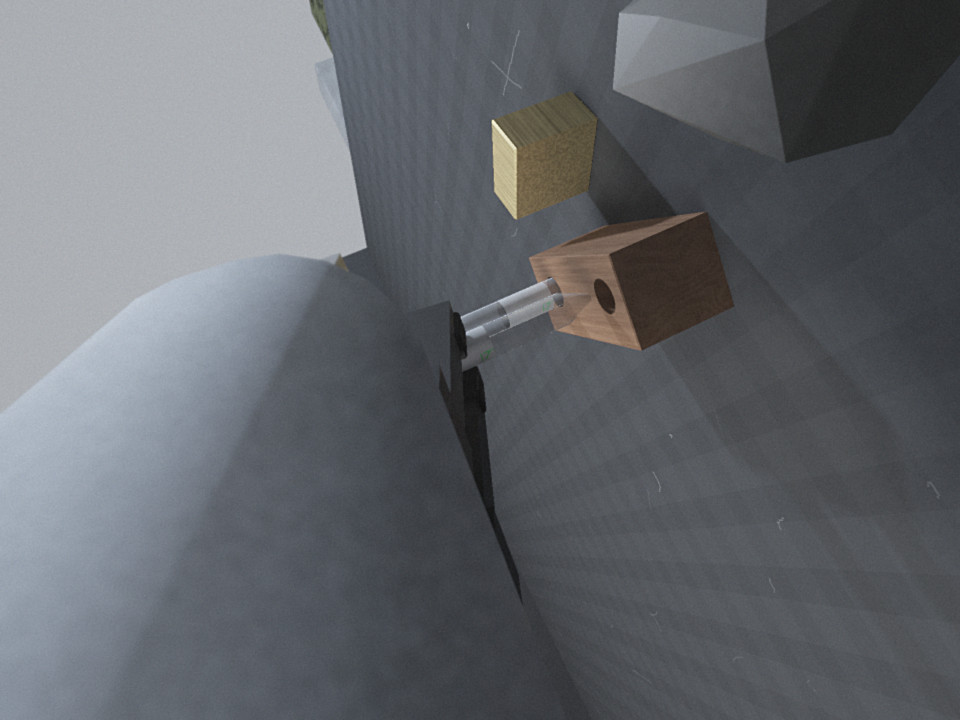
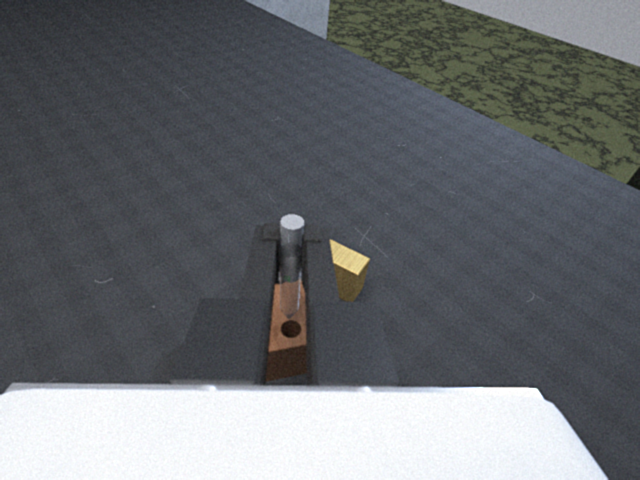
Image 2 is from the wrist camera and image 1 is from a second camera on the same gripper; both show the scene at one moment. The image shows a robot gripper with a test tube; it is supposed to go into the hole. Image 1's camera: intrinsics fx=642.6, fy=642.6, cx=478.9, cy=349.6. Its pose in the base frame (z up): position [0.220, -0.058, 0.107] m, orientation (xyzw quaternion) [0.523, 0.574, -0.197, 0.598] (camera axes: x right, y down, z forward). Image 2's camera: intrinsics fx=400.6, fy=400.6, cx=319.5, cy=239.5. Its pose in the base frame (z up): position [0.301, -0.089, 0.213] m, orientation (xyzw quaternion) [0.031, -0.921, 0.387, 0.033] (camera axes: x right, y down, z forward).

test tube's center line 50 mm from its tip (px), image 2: [291, 249]
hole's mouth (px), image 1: [604, 296]
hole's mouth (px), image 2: [290, 328]
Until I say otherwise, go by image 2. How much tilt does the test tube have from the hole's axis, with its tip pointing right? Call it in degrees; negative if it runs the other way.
0.5
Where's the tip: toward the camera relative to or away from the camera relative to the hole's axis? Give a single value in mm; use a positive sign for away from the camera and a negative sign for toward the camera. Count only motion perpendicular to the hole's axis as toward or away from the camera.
6
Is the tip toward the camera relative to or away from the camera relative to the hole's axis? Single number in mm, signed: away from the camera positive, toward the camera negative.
6
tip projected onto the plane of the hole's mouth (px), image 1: [594, 295]
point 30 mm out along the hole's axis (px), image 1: [511, 338]
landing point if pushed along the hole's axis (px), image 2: [288, 318]
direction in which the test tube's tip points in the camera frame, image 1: [0.90, -0.40, 0.17]
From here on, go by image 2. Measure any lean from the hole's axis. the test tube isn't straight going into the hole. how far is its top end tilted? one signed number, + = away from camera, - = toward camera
+2.0°
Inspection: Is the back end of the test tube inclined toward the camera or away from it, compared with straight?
The back end is inclined 2.0° away from the camera.
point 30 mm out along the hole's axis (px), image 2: [293, 293]
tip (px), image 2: [288, 317]
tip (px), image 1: [589, 297]
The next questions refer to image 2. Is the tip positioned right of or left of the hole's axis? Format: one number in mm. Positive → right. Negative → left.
-1
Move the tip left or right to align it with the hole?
right
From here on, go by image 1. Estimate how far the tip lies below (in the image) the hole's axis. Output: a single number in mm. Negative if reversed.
-2
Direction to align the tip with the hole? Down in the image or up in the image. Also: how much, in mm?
down, 2 mm
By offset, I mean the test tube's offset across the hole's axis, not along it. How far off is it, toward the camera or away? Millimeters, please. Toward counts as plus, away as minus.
-6 mm
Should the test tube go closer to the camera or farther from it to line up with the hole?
Closer
